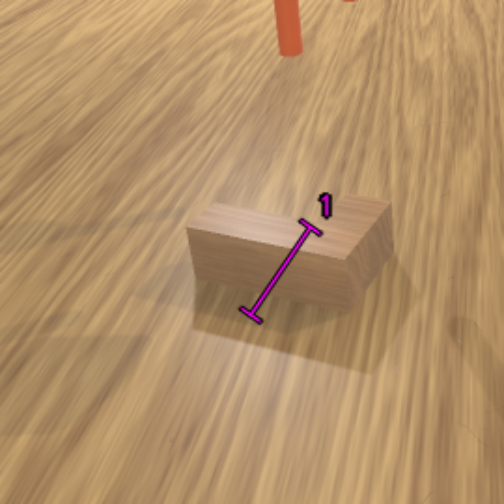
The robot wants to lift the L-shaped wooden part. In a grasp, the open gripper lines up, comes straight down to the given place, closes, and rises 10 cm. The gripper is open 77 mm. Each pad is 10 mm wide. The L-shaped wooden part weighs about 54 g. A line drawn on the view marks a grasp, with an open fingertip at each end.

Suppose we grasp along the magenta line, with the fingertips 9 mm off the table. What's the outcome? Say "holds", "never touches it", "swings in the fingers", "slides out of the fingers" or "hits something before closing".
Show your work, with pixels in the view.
Open fingertips: (250, 314) and (310, 227)
Way in: clear.
The fingers overlap it by 21 mm from their tips.
Width at the pads: 24 mm
Once gripped, the pads press on it about 5° from head-on.
Weight: about 54 g
Center of mass: (300, 250), 9 mm horizontally from the middle of where it's gripped
The pads can hold that.
Answer: holds
